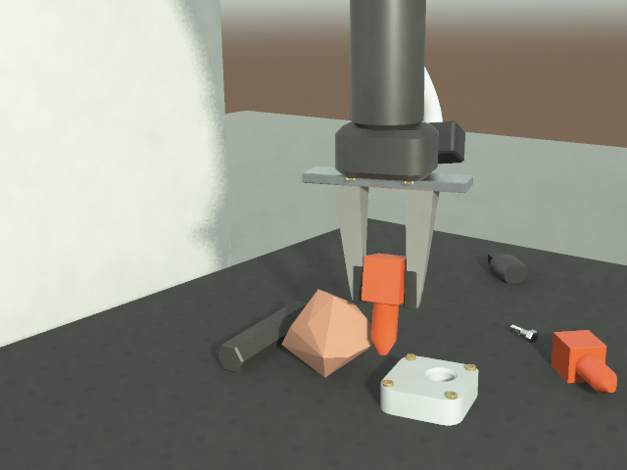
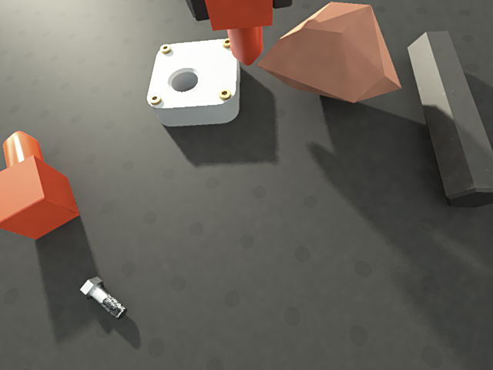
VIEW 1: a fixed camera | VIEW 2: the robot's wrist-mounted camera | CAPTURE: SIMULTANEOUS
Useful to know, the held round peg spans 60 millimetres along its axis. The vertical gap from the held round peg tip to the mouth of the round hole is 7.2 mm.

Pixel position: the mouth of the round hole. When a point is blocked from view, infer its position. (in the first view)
(441, 374)

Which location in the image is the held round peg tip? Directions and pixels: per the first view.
(382, 354)

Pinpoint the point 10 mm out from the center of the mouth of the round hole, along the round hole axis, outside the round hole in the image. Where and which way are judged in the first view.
(441, 359)

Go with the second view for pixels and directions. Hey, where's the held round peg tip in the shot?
(248, 61)

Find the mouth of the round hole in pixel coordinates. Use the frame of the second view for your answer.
(183, 79)

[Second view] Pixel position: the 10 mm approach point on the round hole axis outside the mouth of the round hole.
(178, 64)

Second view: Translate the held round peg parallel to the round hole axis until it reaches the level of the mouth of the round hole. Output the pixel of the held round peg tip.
(249, 72)

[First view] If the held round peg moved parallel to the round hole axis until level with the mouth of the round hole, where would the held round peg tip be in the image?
(382, 364)

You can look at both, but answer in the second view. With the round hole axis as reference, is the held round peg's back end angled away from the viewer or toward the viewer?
toward

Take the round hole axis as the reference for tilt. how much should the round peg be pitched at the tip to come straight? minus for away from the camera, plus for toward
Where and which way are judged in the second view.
+12°

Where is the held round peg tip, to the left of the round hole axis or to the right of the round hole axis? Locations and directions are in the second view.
right

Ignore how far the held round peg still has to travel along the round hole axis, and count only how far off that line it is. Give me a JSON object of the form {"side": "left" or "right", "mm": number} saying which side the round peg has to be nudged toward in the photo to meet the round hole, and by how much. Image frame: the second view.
{"side": "left", "mm": 36}

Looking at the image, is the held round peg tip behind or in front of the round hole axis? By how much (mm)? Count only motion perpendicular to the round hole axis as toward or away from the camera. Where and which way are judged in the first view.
behind, 11 mm

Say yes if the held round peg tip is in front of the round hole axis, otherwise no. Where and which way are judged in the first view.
no
